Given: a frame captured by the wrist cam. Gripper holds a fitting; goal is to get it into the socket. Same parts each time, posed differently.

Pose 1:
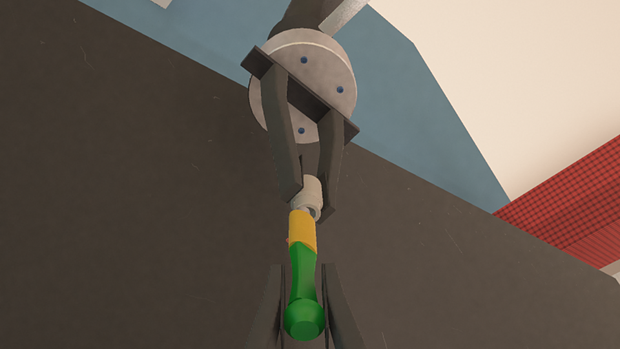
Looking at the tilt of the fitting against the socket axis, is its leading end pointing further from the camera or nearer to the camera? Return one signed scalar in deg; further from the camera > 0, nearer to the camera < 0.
3
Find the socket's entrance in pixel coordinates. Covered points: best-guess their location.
[307, 214]
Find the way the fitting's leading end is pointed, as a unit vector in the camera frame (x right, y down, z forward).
[-0.03, -0.49, 0.87]

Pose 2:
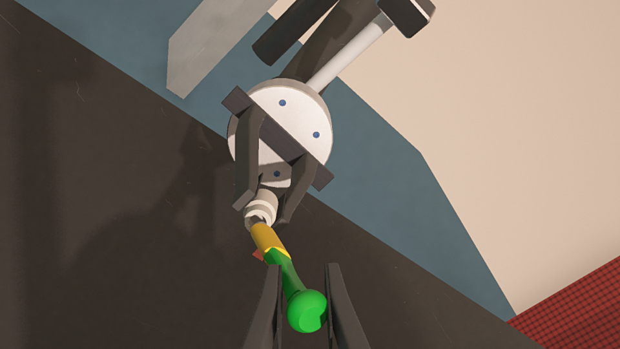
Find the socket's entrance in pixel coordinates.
[257, 222]
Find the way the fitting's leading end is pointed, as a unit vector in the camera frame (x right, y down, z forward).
[-0.35, -0.33, 0.88]

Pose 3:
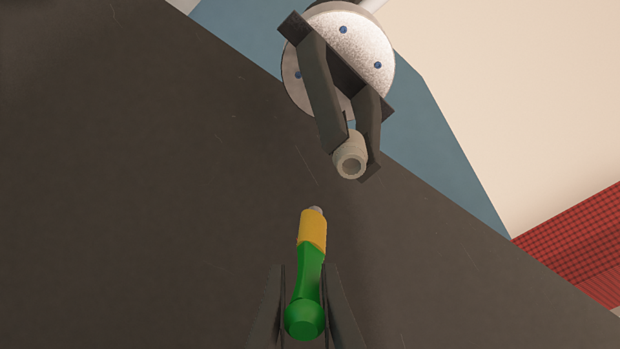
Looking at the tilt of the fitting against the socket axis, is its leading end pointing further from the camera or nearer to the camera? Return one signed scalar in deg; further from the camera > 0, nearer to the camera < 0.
0
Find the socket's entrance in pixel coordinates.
[351, 166]
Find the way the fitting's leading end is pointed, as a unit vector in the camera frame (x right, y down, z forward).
[0.06, -0.50, 0.87]
